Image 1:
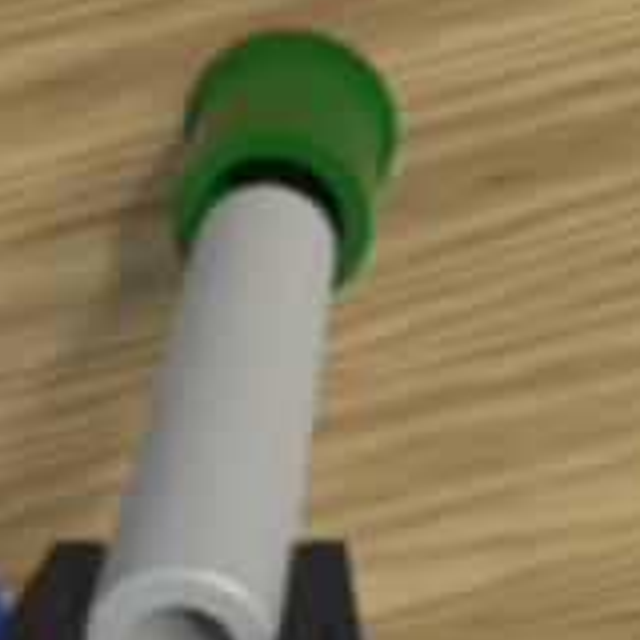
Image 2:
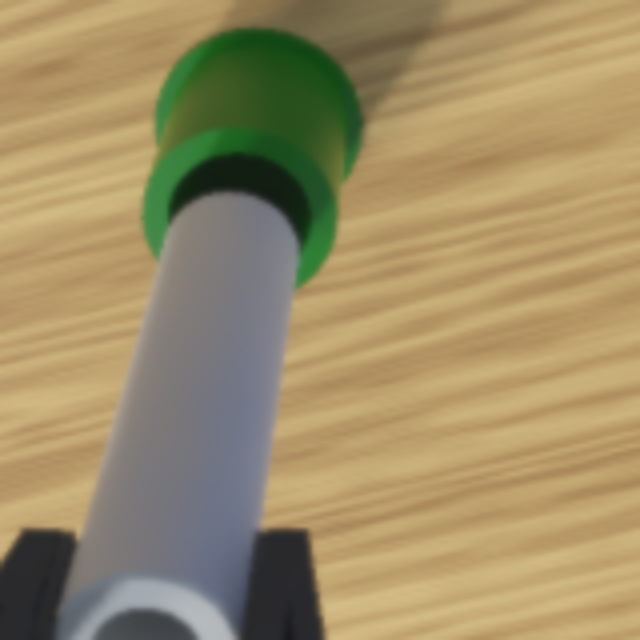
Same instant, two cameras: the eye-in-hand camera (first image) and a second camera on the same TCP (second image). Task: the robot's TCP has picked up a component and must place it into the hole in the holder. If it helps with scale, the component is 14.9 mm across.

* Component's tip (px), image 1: (266, 248)
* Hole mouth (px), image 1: (270, 222)
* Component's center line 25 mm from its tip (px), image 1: (238, 378)
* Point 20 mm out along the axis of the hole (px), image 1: (250, 317)
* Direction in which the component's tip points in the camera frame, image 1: [0.01, -0.32, 0.95]
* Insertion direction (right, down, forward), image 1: [0.01, -0.32, 0.95]
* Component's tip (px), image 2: (231, 252)
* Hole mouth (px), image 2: (239, 217)
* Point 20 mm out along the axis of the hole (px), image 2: (220, 311)
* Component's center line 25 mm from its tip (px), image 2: (204, 382)
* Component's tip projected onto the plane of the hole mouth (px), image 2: (237, 222)
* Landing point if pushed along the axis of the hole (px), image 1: (272, 217)
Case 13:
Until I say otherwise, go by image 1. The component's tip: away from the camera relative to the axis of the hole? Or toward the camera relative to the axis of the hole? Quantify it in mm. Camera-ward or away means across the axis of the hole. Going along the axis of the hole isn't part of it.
0.7 mm toward
